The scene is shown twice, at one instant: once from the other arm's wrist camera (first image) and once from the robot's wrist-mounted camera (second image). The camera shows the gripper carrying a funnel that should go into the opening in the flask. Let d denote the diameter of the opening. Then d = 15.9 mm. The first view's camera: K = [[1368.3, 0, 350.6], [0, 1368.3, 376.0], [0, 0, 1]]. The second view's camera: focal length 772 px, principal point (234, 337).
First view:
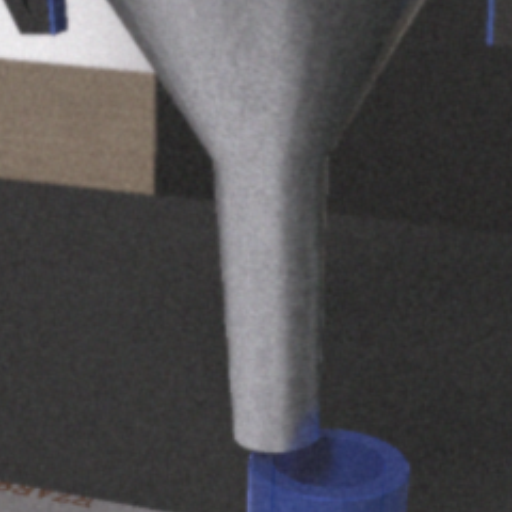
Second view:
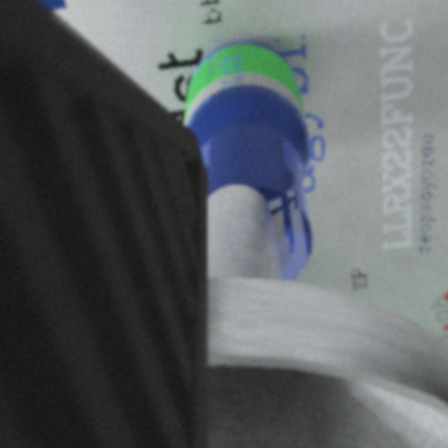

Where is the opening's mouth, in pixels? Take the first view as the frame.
(329, 461)

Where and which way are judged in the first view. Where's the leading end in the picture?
(276, 434)

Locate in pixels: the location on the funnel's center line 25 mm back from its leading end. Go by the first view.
(272, 262)

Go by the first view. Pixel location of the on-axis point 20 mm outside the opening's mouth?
(337, 328)

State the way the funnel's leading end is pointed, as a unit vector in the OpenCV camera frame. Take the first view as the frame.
[0.00, 0.93, 0.37]

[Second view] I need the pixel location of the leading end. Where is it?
(236, 218)

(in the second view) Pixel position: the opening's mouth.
(249, 244)

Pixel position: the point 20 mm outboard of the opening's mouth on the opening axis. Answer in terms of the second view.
(252, 307)

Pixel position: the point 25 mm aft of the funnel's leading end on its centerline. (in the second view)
(236, 290)

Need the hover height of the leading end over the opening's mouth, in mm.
3.6

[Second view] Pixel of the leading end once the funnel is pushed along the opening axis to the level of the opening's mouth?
(236, 208)

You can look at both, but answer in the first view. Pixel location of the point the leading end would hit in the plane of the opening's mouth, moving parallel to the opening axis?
(275, 457)

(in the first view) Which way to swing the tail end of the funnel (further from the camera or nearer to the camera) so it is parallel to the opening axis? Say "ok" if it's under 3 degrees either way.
ok

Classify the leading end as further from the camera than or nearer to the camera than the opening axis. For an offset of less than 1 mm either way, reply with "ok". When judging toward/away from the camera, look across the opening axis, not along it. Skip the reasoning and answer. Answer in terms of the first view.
ok

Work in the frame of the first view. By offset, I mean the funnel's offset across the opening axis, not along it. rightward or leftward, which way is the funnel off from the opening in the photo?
leftward

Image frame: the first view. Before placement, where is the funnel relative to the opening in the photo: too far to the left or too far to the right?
It's too far to the left.

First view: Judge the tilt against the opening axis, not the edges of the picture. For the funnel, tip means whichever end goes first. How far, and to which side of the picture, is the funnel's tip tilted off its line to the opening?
3° to the right

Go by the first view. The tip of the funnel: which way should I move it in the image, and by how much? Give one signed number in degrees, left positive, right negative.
3°

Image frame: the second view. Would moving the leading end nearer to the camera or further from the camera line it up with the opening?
Further

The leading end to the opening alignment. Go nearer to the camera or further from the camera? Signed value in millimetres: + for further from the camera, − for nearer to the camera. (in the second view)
7.3
